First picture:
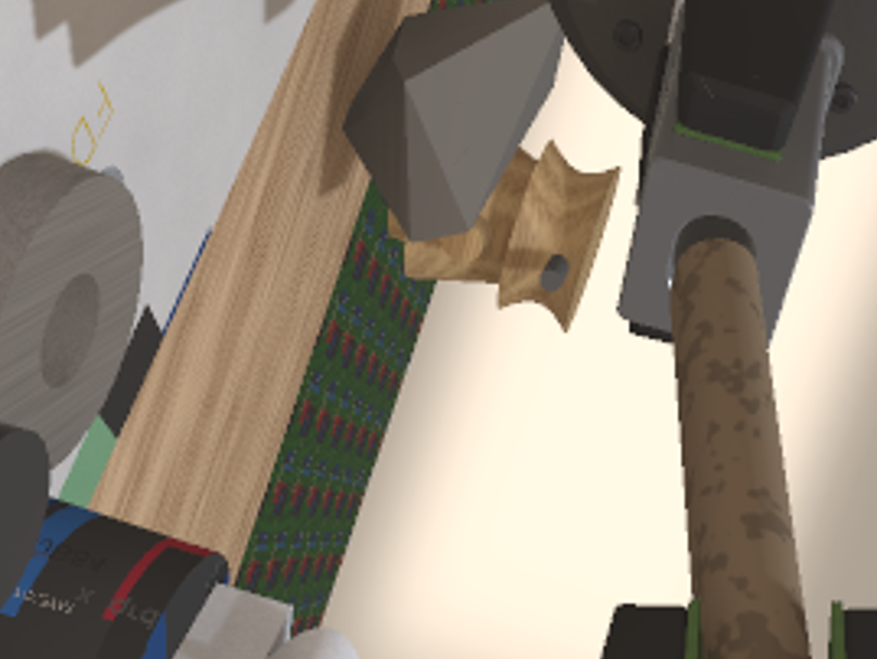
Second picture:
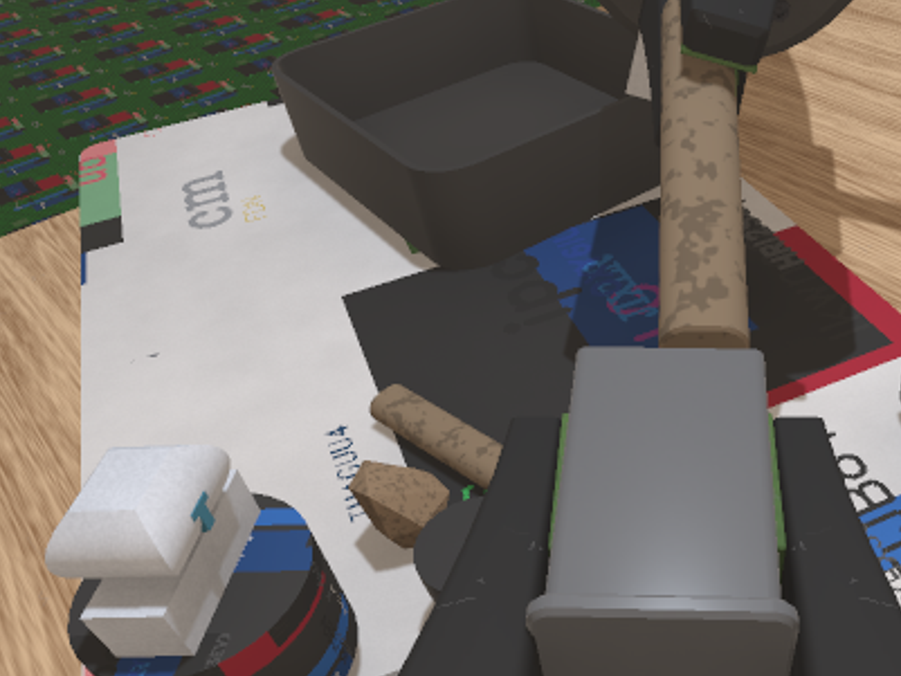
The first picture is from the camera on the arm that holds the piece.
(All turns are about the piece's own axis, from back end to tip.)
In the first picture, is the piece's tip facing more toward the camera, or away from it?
away

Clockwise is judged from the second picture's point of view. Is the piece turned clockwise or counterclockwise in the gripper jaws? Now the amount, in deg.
counterclockwise, 12°
